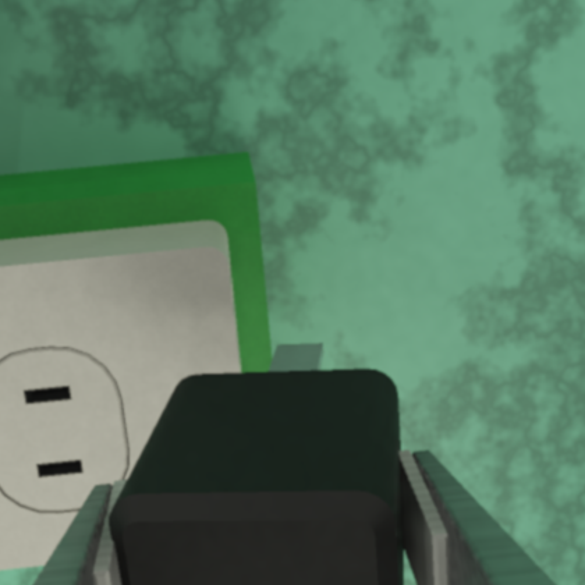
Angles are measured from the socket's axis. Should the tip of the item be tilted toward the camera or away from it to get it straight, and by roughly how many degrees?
Away from the camera, 6.2°
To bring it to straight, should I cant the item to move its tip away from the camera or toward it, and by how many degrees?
Tip away from the camera, 6.2°
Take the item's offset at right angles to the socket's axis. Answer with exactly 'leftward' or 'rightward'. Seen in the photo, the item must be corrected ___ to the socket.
leftward
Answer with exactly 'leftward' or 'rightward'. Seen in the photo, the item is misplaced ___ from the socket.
rightward
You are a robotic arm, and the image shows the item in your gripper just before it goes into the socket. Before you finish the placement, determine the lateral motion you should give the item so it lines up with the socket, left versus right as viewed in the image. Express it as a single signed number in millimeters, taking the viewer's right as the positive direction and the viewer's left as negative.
-35.9 mm
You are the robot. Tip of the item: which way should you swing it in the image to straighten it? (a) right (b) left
b
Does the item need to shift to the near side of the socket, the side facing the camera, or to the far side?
far
